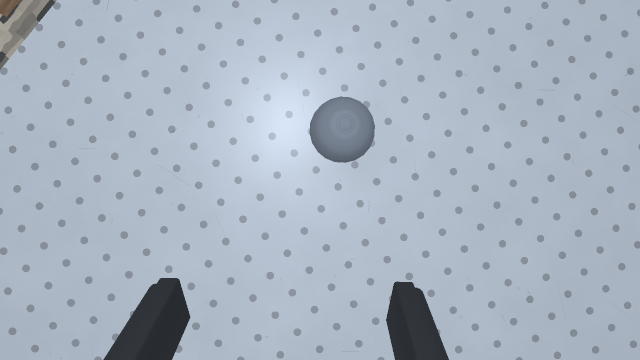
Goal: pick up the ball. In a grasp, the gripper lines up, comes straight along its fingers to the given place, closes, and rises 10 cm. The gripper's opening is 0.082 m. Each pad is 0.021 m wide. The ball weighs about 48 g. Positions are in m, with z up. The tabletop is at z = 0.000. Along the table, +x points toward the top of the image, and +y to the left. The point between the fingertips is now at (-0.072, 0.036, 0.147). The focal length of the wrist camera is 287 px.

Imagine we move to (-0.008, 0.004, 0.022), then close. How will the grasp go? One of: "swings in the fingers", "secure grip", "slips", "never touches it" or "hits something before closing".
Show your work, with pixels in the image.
Open fingertips: (291, 163) and (388, 165)
Their height above the table: 0.022 m
Way in: clear.
The fingers overlap it by 0.011 m from their tips.
They meet a corner or a slope.
That's too steep for friction to hold.
Answer: slips

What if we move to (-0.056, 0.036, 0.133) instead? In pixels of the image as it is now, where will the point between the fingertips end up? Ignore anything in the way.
(291, 251)

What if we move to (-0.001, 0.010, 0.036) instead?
(334, 154)

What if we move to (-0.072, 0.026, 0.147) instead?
(312, 300)

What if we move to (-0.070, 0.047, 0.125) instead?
(268, 278)

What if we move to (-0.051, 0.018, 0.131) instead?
(330, 239)

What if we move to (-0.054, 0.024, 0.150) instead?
(318, 256)

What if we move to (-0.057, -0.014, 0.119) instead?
(392, 247)
